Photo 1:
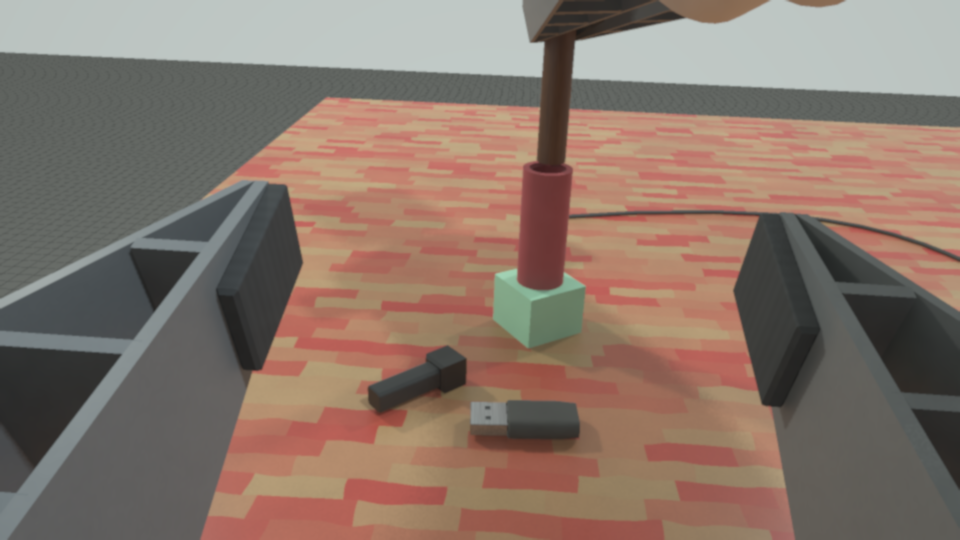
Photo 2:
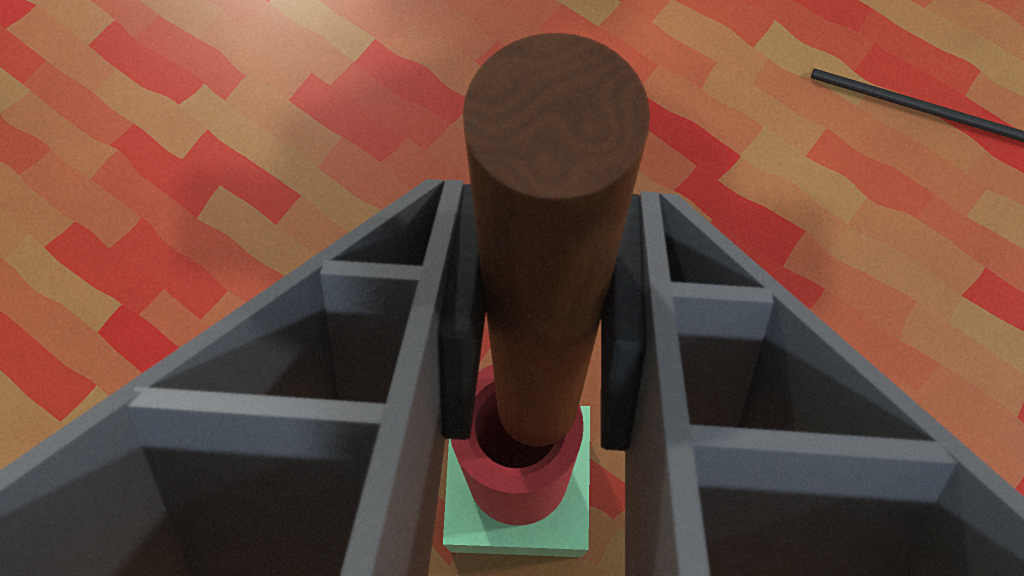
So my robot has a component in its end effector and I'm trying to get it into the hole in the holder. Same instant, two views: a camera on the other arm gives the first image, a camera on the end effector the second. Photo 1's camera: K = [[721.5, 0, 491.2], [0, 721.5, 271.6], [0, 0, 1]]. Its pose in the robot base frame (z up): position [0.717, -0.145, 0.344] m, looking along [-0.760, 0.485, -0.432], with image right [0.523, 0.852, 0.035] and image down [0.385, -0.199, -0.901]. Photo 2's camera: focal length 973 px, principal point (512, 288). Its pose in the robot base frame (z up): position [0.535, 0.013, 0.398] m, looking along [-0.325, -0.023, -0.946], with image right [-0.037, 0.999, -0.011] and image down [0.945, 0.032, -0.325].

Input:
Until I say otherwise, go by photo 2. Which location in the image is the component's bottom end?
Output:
(537, 407)
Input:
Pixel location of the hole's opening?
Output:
(516, 425)
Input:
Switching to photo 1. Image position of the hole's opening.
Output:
(547, 167)
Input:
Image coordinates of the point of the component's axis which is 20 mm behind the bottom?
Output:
(554, 107)
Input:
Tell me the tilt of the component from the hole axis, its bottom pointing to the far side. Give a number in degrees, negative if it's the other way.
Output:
0
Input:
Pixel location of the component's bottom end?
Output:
(551, 160)
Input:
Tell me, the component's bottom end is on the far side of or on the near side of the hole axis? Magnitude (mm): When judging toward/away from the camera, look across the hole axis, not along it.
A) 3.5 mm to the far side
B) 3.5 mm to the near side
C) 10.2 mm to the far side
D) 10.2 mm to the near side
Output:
A
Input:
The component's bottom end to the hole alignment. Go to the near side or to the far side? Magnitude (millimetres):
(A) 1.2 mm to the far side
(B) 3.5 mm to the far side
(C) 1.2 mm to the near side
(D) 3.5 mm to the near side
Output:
D
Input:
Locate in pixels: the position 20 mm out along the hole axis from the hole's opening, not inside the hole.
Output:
(551, 114)
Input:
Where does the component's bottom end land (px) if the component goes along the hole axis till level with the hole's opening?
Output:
(550, 165)
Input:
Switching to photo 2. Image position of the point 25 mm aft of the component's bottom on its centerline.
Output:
(540, 360)
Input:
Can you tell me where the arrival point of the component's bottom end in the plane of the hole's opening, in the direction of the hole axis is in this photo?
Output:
(537, 409)
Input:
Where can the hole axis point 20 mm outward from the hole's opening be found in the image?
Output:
(515, 392)
